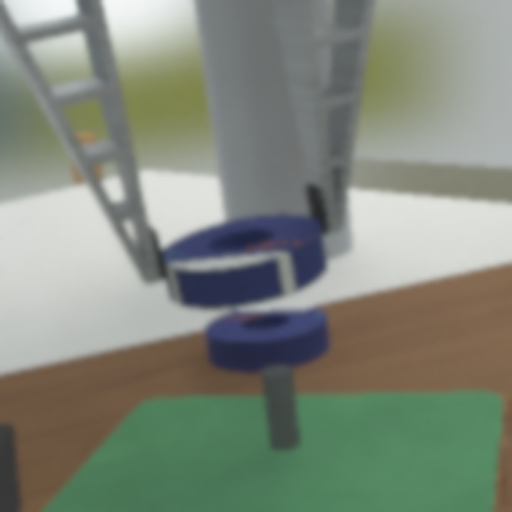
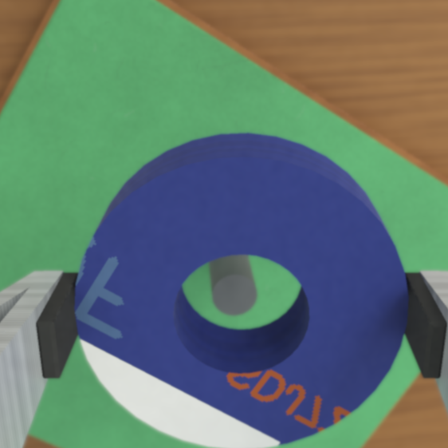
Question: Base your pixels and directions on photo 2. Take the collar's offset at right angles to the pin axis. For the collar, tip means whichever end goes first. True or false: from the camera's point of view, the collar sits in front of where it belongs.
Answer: True
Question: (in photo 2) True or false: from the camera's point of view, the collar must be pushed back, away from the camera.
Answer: True
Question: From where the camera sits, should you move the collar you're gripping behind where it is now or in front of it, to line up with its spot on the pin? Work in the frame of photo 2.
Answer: Behind
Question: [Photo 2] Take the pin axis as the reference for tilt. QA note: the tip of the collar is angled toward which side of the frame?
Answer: Right
